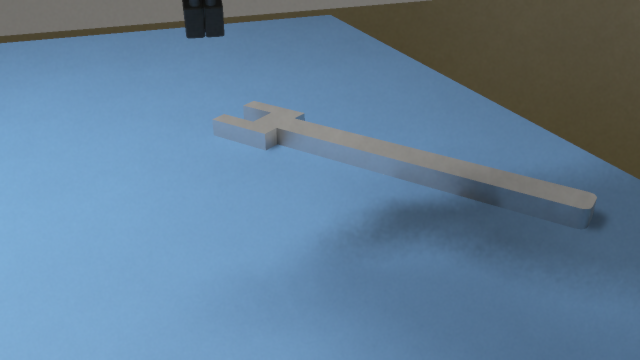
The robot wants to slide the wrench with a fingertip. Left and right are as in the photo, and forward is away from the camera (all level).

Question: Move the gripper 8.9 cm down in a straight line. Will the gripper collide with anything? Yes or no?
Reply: No
